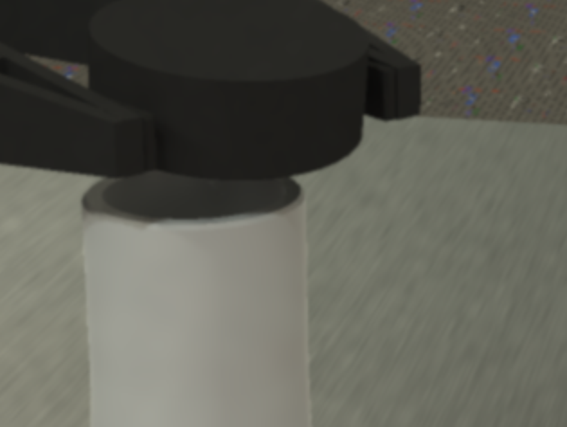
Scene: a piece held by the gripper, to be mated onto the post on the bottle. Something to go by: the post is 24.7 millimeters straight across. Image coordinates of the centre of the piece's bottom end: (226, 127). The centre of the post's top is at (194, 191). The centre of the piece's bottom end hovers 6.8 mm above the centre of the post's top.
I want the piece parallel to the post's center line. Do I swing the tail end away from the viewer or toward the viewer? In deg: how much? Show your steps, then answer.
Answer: If it were straight, the piece would be seen about 75° from end-on
It's seen about 68° from end-on
Its tail end leans 75 - 68 = 7° toward the viewer, so its leading end points away from the viewer
Answer: Away, 7 degrees
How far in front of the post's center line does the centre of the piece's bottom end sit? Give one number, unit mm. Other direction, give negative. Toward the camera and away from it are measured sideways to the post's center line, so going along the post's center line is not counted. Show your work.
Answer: Leading end at (226, 127), post at (194, 191)
Gap along the axis ≈ 6.8 mm
Pushed straight on, it lands at (227, 185)
Its miss has a component of 5.2 px away from the viewer
Scale that way ≈ 2.59 px/mm
Offset = 5.2 / 2.59 = 2.0 mm
Answer: -2.0
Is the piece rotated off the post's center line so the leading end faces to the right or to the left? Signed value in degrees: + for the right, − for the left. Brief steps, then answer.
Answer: Leading end at (226, 127)
10 mm back along its center line: (230, 42)
If it were straight, that would be at (223, 39)
The difference has a component of 6.1 px to the right
At about 9.19 px/mm, that's 6.1 / 9.19 = 0.7 mm
Its tail end leans asin(0.7 / 10) = 4° that way, so its leading end points to the left
Answer: -4
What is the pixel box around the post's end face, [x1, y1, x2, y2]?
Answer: [85, 162, 300, 224]
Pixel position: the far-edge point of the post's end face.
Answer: (194, 162)
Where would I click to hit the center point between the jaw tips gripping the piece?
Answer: (276, 118)
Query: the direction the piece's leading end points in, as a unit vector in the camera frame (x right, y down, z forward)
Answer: [-0.10, 0.91, 0.41]
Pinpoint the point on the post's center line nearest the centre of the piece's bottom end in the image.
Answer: (192, 132)
